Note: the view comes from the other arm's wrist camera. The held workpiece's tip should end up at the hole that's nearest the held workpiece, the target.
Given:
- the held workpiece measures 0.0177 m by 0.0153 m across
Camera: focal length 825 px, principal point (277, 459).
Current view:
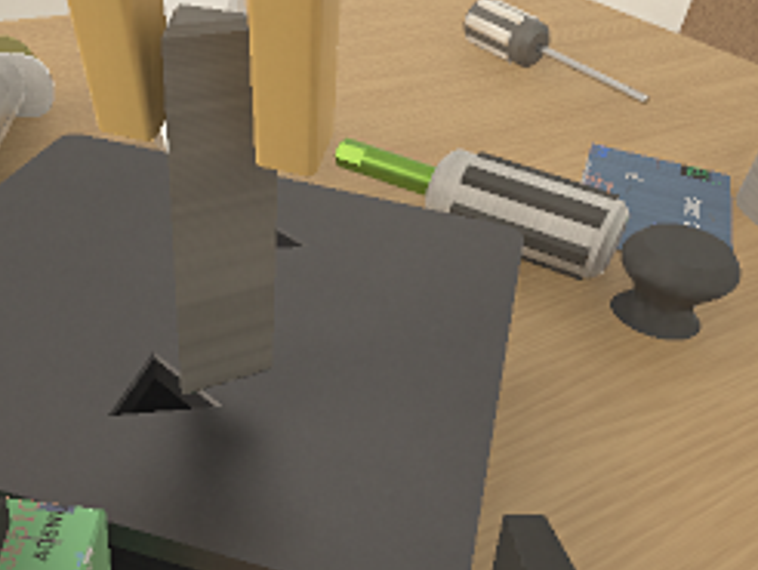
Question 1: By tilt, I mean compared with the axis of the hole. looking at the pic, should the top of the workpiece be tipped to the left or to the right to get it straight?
right
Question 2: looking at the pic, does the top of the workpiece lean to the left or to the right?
left
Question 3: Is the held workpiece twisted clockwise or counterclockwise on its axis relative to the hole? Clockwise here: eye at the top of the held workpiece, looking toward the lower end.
counterclockwise
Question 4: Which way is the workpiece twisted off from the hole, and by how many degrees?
Counterclockwise, 17°
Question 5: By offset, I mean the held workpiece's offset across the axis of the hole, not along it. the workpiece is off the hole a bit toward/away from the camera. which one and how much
toward, 2.2 mm
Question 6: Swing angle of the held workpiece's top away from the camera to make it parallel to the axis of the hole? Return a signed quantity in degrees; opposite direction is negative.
-5
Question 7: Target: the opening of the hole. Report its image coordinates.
(161, 390)
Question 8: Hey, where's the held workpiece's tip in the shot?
(214, 372)
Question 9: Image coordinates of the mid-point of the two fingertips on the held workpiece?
(216, 133)
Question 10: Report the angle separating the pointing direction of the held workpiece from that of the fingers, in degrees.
23°
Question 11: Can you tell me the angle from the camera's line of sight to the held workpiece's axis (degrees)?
57°
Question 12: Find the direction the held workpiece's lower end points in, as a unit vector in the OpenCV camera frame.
[-0.03, 0.78, 0.63]
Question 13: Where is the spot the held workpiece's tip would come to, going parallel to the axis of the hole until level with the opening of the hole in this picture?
(213, 398)
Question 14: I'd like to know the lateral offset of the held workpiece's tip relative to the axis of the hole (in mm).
9.7 mm
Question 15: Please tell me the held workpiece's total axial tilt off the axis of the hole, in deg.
6°
